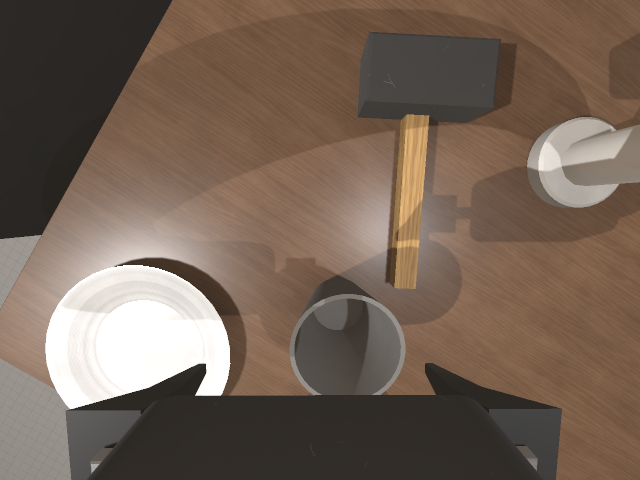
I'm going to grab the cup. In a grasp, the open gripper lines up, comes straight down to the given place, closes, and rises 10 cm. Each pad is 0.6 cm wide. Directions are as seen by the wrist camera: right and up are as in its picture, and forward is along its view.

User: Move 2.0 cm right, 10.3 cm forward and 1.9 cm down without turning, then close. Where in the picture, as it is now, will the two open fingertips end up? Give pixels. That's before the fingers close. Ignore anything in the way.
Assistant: [276, 340] and [408, 340]

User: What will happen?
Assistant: It's held firmly, and lifts cleanly.

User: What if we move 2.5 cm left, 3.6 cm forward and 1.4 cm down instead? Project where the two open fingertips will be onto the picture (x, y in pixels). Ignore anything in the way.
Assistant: [186, 367] and [364, 367]

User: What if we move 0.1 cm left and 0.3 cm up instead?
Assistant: [204, 361] and [423, 361]

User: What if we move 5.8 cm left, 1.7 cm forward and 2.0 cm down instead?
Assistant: [110, 391] and [308, 390]

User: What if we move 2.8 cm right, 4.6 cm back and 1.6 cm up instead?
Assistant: [239, 376] and [550, 376]

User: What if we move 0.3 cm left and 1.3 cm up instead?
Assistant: [199, 342] and [418, 341]

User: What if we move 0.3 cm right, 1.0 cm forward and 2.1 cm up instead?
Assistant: [218, 319] and [424, 319]

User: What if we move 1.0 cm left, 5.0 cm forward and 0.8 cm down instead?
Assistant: [219, 348] and [384, 348]

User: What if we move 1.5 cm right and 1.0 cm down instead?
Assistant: [237, 388] and [455, 387]
